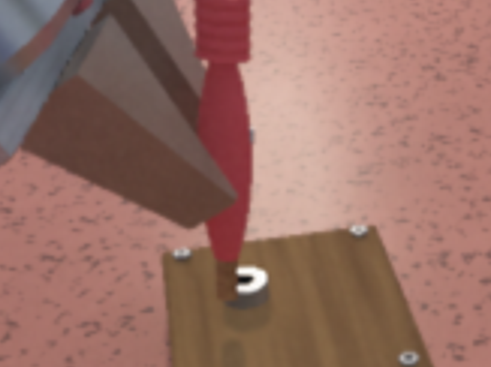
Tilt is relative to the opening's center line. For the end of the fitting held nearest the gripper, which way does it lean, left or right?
right
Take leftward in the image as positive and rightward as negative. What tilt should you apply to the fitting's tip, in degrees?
-8°
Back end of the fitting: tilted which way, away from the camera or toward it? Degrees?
Away from the camera, 6°
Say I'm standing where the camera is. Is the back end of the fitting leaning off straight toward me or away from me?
Away
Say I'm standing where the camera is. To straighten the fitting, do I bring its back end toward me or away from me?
Toward
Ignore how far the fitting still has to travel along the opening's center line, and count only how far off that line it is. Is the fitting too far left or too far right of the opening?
left
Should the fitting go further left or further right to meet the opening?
right
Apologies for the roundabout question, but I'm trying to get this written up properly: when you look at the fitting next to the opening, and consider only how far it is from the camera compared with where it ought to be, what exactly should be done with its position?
Move it farther from the camera
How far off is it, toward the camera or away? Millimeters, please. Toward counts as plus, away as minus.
+8 mm
